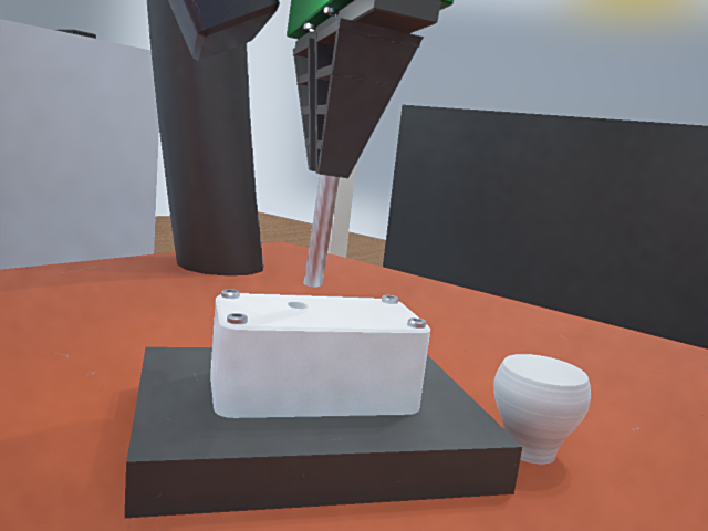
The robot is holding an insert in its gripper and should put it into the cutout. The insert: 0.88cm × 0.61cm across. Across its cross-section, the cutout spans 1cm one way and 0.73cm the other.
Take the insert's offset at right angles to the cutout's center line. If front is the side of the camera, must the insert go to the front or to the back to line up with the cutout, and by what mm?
To the back, 3.8 mm.
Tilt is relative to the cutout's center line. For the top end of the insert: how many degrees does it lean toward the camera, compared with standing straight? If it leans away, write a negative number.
+4°
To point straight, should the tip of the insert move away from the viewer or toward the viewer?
toward
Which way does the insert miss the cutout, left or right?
right
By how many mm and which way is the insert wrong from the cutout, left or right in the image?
4.9 mm right
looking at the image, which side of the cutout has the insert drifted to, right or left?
right
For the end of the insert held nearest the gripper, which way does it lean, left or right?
right
